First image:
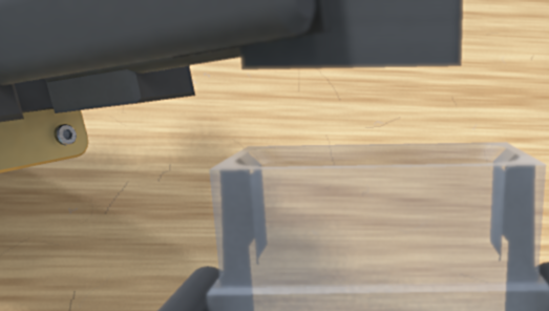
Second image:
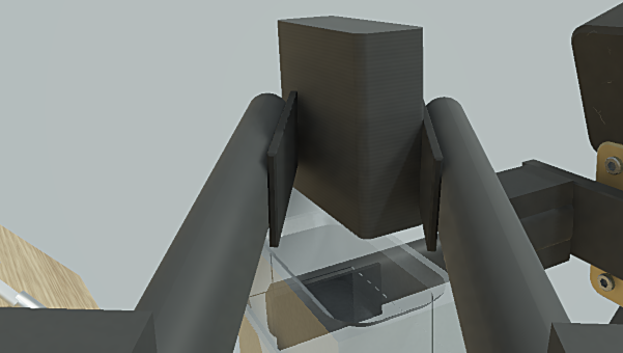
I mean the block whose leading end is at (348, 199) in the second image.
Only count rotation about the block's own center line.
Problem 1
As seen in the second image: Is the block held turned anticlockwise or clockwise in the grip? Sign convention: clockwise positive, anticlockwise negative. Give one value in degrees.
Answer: -29
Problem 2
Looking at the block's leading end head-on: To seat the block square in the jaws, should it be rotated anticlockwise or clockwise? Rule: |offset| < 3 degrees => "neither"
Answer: anticlockwise
